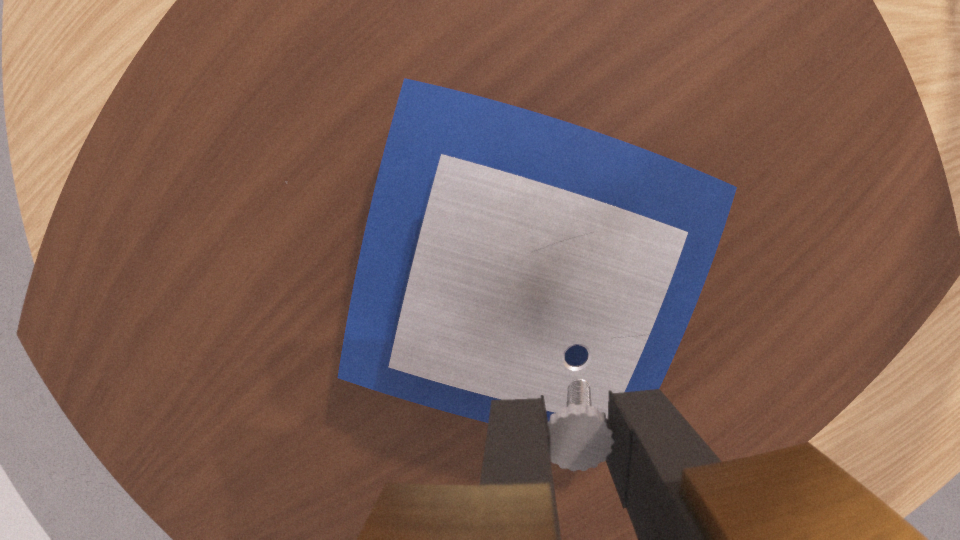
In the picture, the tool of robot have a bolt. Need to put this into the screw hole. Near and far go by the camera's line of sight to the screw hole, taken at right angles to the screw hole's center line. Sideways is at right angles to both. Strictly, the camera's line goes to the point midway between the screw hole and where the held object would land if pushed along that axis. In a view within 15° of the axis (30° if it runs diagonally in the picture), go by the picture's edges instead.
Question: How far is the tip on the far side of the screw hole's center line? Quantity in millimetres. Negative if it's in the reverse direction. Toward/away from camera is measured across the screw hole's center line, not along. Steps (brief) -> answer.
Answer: Tip at (579, 388), screw hole at (576, 357)
Gap along the axis ≈ 21.9 mm
Pushed straight in, it lands at (567, 352)
Its miss has a component of 7.2 px to the near side
Scale that way ≈ 2.91 px/mm
Offset = 7.2 / 2.91 = 2.5 mm
Final answer: -2.5
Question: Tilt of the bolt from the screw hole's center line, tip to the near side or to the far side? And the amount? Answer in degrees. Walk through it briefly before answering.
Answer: Tip at (579, 388)
20 mm back along its center line: (578, 428)
If it were straight, that would be at (592, 433)
The difference has a component of 8.8 px to the near side
At about 3.62 px/mm, that's 8.8 / 3.62 = 2.4 mm
Its tail end leans asin(2.4 / 20) = 7° that way, so its tip points to the far side
Final answer: Far side, 7°
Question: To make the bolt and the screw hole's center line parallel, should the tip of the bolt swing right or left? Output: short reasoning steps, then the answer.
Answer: Tip at (579, 388)
20 mm back along its center line: (578, 428)
If it were straight, that would be at (592, 433)
The difference has a component of 11.8 px left
At about 4.66 px/mm, that's 11.8 / 4.66 = 2.5 mm
Its tail end leans asin(2.5 / 20) = 7° that way, so its tip points right
Final answer: Left
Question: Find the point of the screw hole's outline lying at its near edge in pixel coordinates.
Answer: (573, 346)
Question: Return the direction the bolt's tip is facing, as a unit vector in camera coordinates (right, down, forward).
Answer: [0.20, -0.17, 0.96]
